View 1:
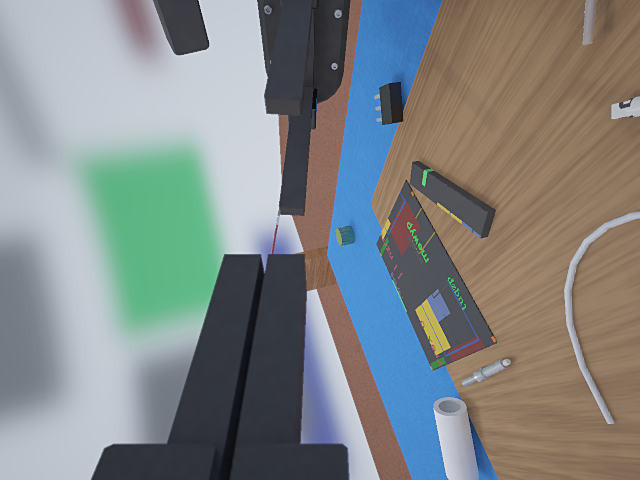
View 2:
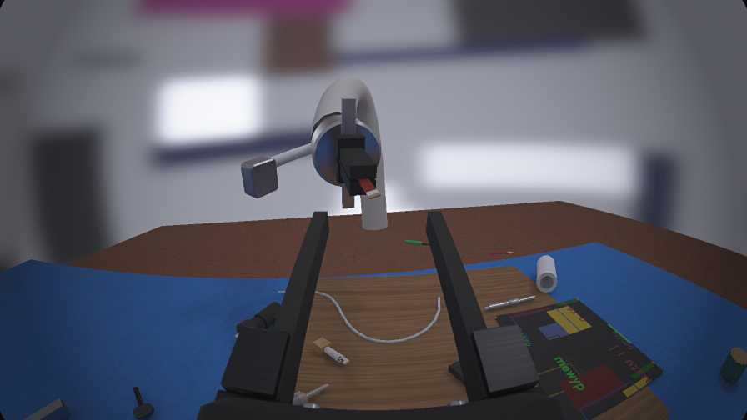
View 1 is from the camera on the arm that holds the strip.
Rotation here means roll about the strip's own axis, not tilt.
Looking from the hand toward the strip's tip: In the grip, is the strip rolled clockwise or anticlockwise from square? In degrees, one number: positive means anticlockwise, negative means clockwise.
-14
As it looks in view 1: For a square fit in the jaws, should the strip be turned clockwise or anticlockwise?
anticlockwise
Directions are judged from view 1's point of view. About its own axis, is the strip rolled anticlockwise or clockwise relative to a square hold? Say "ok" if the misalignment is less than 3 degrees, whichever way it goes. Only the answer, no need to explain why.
clockwise
